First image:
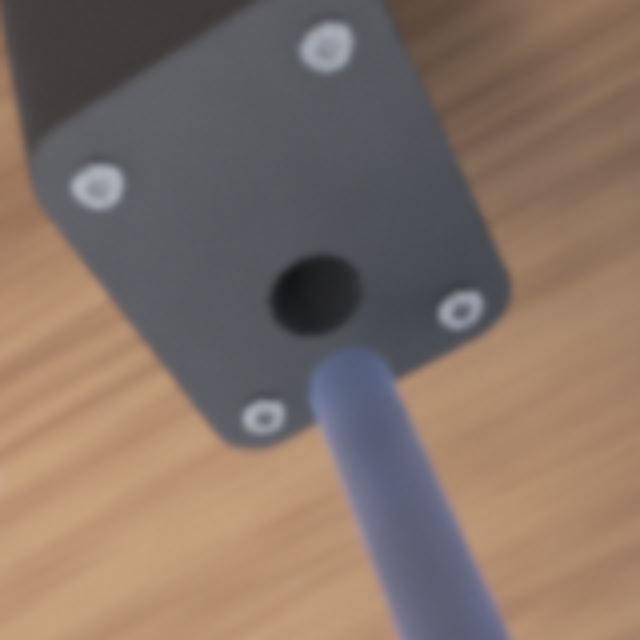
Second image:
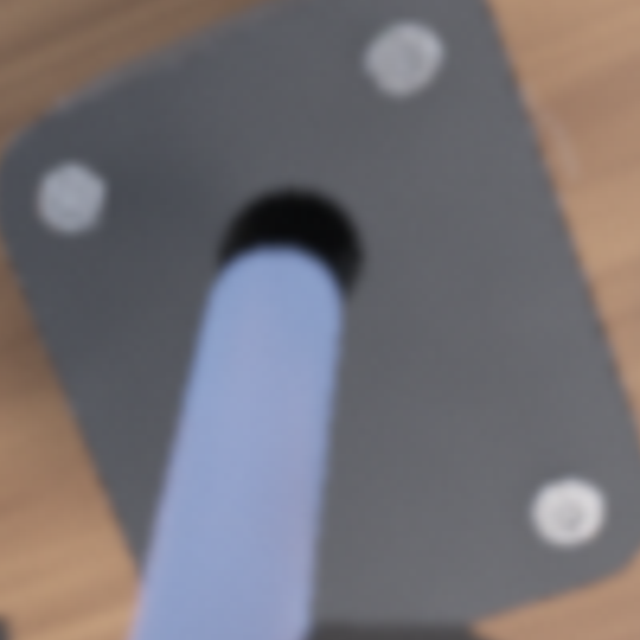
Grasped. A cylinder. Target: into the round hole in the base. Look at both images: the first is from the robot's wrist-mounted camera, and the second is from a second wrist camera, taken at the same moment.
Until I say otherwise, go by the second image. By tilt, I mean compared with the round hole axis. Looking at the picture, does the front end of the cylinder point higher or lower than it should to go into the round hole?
higher

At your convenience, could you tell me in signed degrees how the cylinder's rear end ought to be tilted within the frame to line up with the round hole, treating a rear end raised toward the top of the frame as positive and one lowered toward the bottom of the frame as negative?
+10°

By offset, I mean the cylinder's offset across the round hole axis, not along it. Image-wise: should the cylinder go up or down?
Up
